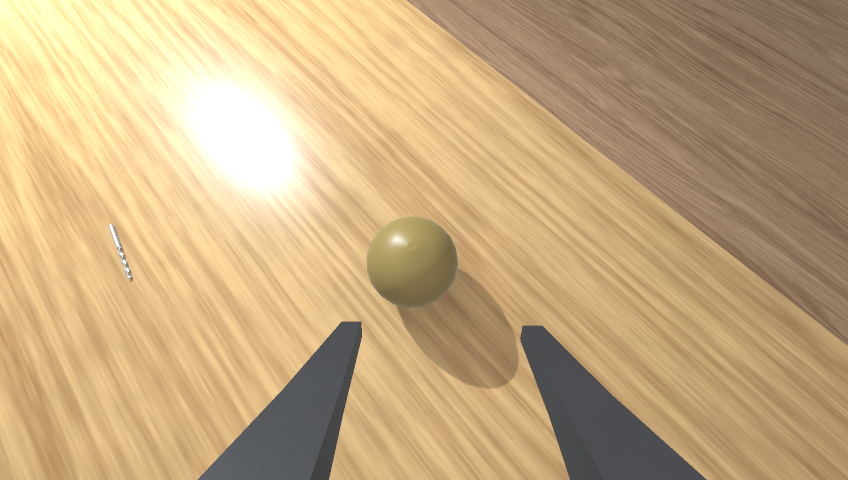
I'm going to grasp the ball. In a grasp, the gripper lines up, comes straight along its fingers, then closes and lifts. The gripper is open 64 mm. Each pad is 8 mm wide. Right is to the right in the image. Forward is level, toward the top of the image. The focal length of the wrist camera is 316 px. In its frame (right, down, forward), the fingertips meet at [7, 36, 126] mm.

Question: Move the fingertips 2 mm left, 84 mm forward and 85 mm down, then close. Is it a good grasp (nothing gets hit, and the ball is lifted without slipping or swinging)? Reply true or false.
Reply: false
